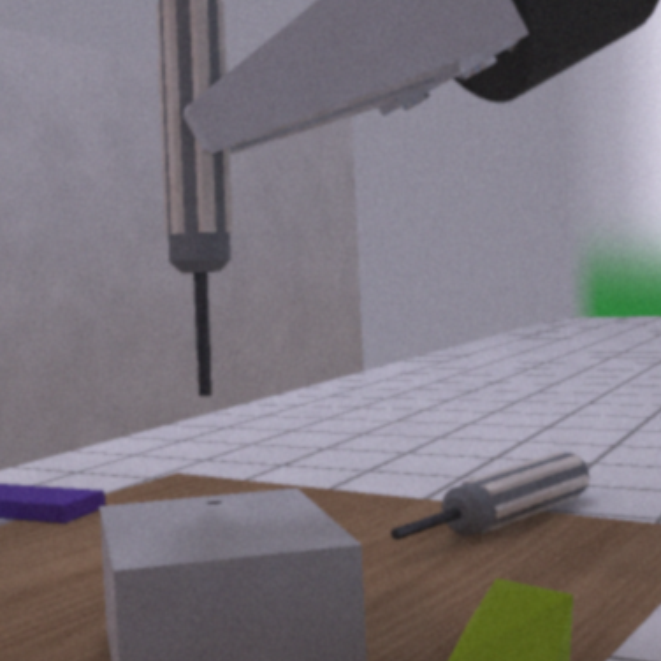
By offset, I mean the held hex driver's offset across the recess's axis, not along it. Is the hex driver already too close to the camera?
No

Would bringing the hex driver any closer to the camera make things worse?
No

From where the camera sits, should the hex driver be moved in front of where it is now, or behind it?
in front

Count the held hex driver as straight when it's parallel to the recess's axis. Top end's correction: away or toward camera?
toward

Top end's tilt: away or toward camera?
away

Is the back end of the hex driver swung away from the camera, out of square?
Yes

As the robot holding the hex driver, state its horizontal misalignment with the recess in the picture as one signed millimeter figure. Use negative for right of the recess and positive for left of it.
+0.9 mm

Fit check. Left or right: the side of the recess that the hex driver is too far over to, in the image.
Left

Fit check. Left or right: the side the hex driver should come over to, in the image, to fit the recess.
Right
